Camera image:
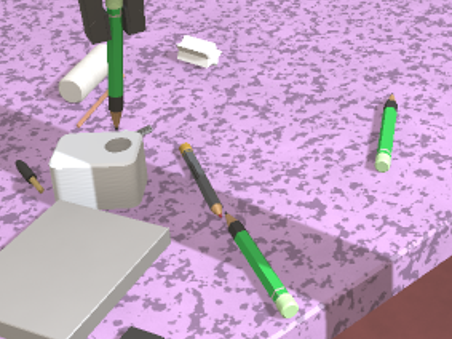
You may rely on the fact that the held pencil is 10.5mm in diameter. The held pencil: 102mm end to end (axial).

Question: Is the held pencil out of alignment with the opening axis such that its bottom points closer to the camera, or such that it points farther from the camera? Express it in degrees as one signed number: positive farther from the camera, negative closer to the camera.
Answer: 3
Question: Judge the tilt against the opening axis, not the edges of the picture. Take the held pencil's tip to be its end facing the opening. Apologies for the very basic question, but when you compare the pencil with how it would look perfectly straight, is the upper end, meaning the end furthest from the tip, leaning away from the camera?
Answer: No
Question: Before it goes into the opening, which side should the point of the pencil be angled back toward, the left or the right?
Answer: It should be angled back toward the right.
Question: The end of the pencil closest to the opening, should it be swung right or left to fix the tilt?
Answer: It should be swung right.
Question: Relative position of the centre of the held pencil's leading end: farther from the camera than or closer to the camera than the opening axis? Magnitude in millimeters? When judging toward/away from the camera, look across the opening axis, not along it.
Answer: 3.7 mm farther
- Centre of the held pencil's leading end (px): (116, 131)
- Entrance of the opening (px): (118, 145)
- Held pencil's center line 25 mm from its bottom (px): (115, 99)
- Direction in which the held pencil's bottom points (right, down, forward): [-0.07, 0.90, 0.43]
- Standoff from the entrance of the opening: 8.3 mm
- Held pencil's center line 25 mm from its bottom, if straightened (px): (111, 98)
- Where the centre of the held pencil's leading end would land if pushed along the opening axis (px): (118, 142)
